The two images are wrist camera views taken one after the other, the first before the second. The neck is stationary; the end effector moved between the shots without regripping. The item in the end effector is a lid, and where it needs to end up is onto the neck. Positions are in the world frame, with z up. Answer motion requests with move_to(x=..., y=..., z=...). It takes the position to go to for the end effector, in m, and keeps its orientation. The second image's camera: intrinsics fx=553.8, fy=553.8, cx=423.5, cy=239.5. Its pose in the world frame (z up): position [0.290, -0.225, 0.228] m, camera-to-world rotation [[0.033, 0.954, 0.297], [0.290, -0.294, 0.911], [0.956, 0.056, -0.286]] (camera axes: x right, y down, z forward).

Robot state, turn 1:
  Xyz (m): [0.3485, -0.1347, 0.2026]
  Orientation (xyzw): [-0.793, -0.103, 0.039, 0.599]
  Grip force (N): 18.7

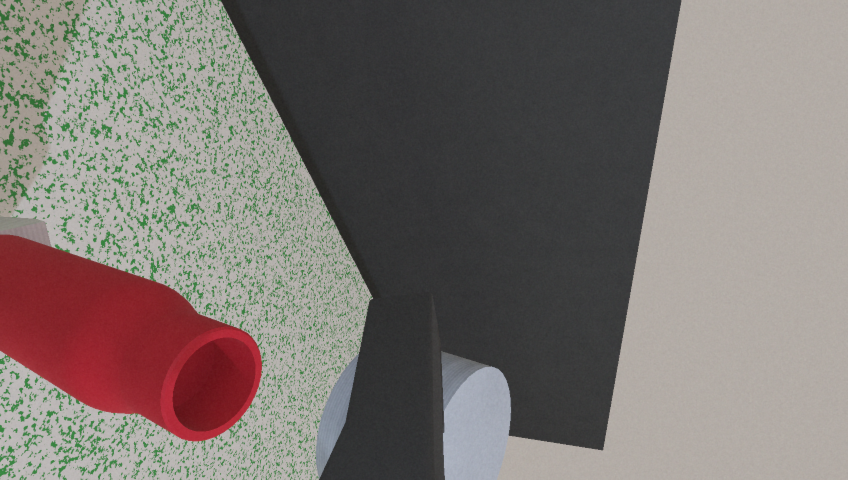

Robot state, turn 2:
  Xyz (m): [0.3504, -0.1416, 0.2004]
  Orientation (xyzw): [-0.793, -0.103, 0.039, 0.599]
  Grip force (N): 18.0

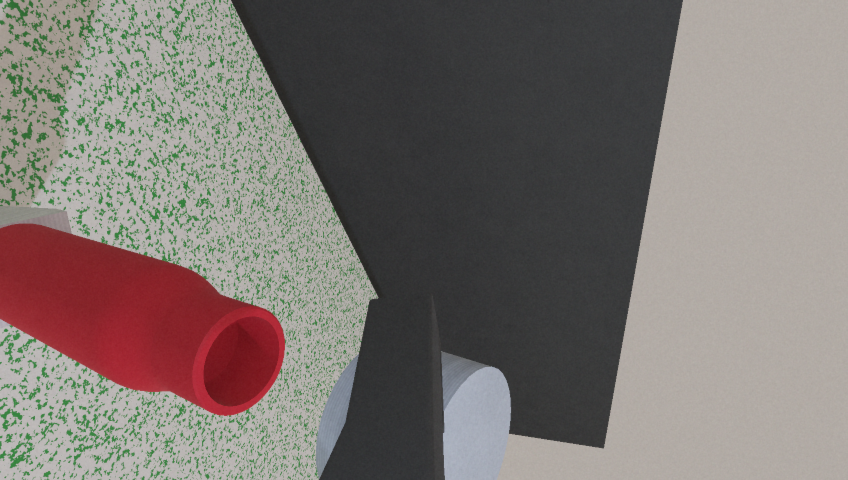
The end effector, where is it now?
[0.3504, -0.1416, 0.2004]
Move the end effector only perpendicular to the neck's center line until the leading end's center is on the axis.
move_to(x=0.3503, y=-0.1411, z=0.2005)
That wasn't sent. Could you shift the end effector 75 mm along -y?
move_to(x=0.3504, y=-0.2166, z=0.2004)
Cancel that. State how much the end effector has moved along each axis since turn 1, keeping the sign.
[0.0019, -0.0069, -0.0022]
